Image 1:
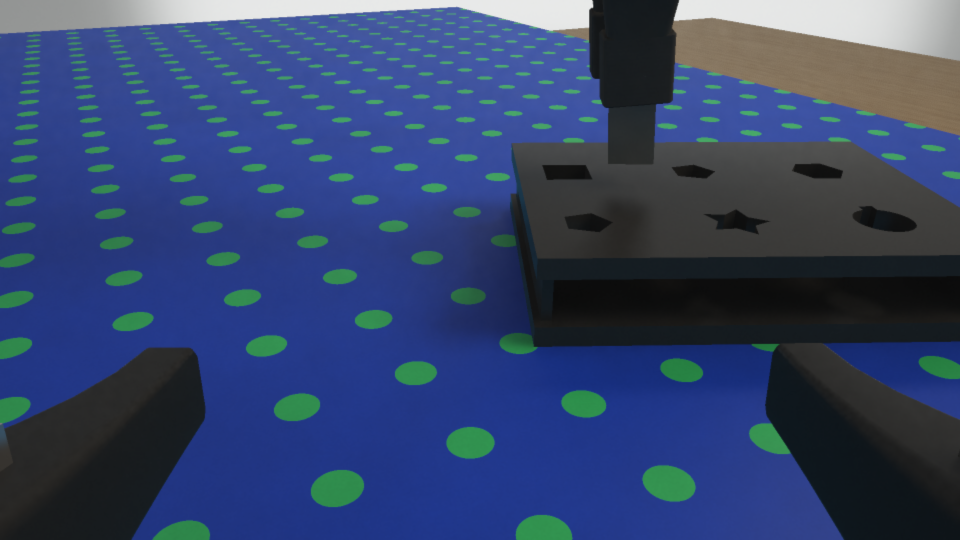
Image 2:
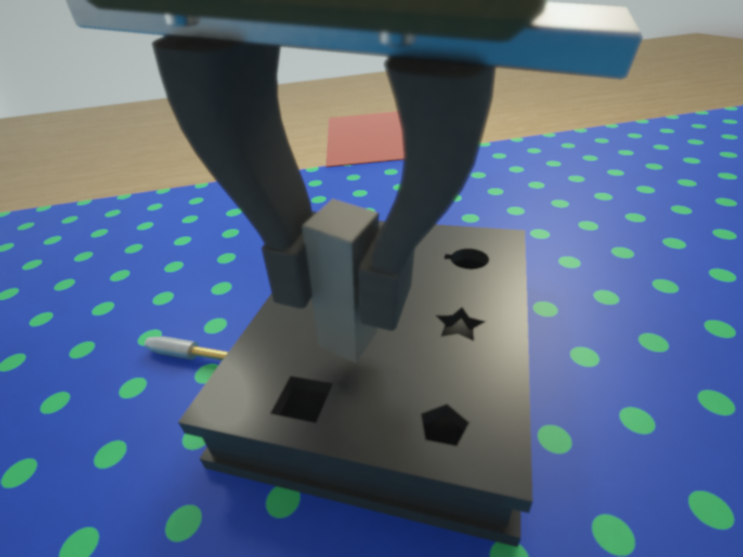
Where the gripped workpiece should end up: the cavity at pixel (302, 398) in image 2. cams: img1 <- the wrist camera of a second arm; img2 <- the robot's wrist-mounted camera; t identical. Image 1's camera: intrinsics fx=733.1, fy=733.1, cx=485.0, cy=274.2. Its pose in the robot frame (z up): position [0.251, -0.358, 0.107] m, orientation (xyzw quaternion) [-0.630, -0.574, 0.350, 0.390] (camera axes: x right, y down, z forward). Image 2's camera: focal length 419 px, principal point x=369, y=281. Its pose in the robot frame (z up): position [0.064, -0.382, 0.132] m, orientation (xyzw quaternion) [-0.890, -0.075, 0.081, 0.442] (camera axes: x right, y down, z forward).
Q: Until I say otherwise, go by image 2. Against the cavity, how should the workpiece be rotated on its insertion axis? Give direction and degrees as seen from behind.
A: Anticlockwise 13.1°

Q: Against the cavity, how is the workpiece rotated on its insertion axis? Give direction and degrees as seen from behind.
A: Clockwise 13.1°

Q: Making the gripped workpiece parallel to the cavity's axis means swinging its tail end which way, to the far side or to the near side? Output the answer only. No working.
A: far side

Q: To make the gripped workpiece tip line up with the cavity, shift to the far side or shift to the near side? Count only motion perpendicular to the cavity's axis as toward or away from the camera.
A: near side

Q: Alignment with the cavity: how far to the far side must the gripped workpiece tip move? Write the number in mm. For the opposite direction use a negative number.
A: -11.7

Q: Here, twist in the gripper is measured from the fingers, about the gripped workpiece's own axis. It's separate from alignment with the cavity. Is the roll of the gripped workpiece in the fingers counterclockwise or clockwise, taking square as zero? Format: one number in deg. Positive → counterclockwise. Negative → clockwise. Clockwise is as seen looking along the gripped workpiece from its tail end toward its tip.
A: -10.8

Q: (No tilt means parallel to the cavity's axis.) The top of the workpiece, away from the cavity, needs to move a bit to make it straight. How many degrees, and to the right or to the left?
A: 2.6° to the left

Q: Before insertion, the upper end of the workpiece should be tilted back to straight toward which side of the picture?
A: Left
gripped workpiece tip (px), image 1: x=631, y=155
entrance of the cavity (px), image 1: x=566, y=172
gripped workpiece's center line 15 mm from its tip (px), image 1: x=632, y=110
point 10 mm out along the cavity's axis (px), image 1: x=568, y=143
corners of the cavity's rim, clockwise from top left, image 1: x=542, y=165, x=585, y=164, x=592, y=179, x=546, y=179
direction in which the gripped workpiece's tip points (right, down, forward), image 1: [0.09, 0.83, 0.54]
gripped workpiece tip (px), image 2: x=348, y=339
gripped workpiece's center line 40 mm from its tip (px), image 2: x=342, y=244
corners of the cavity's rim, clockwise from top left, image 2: x=290, y=375, x=333, y=383, x=316, y=423, x=269, y=413
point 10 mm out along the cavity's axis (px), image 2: x=296, y=376
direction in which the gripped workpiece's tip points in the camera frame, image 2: [0.00, 0.72, 0.69]
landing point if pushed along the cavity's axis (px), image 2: x=350, y=358
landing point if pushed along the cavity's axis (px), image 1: x=628, y=181

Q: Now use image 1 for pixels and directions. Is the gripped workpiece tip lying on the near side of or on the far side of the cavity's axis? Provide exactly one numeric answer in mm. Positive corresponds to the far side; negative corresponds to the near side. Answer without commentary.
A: -6.1

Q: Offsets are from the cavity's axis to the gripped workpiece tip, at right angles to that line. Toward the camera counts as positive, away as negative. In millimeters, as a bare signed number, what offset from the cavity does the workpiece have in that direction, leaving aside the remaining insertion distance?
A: 6.1
